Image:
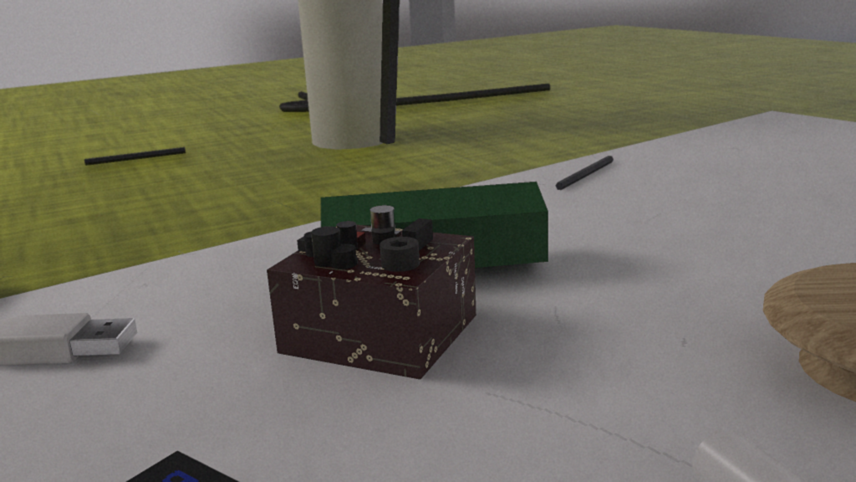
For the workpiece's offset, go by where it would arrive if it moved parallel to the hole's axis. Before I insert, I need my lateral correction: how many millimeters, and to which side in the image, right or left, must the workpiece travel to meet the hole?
1 mm, right

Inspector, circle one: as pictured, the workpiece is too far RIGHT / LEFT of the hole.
Left

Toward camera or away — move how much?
12 mm away from the camera.

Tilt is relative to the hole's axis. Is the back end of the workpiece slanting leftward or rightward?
It slants rightward.

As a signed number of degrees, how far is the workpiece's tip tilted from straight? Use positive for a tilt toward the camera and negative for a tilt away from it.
-15°

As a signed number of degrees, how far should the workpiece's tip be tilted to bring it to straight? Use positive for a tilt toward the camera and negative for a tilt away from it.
+15°
